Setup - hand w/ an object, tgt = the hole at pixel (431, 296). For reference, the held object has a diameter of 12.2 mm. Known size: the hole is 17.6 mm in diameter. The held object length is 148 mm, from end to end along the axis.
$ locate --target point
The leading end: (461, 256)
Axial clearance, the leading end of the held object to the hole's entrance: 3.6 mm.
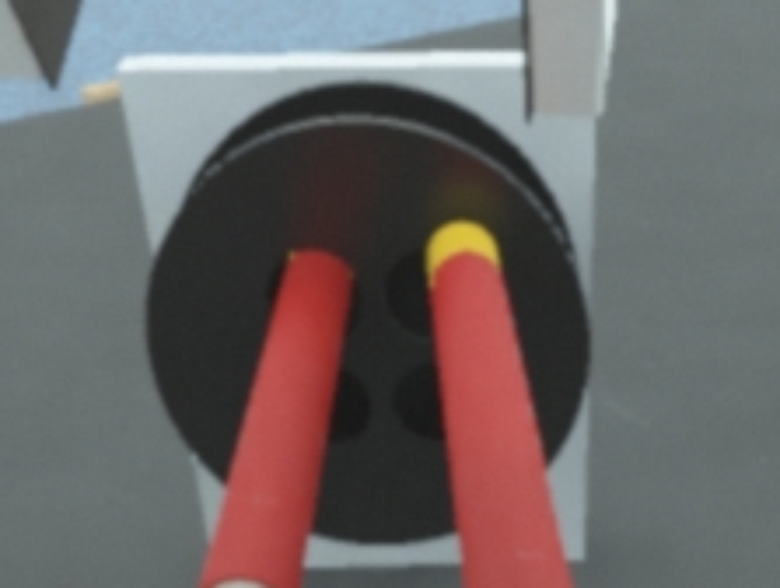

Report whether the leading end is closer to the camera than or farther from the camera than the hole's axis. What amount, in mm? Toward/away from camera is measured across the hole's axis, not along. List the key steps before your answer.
Leading end at (461, 256), hole at (431, 296)
Gap along the axis ≈ 3.6 mm
Pushed straight in, it lands at (461, 248)
Its miss has a component of 49.1 px closer to the camera
Scale that way ≈ 5.46 px/mm
Offset = 49.1 / 5.46 = 9.0 mm
Final answer: closer, 9.0 mm
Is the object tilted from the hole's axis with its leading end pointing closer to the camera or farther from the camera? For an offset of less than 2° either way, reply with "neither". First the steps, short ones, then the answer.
If it were straight, the object would be seen about 20° from end-on
It's seen about 20° from end-on
Its rear end leans 20 - 20 = 0°
Final answer: neither
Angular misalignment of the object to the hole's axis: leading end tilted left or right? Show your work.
Leading end at (461, 256)
50 mm back along its center line: (482, 375)
If it were straight, that would be at (463, 376)
The difference has a component of 18.8 px right
At about 6.74 px/mm, that's 18.8 / 6.74 = 2.8 mm
Its rear end leans asin(2.8 / 50) = 3° that way, so its leading end points left
Final answer: left
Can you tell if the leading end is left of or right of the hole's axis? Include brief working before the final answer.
Leading end at (461, 256), hole at (431, 296)
Gap along the axis ≈ 3.6 mm
Pushed straight in, it lands at (461, 248)
Its miss has a component of 30.0 px right
Scale that way ≈ 5.49 px/mm
Offset = 30.0 / 5.49 = 5.5 mm
Final answer: right
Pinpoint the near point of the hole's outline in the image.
(431, 248)
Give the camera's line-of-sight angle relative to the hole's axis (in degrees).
21°
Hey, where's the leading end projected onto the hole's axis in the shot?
(430, 304)
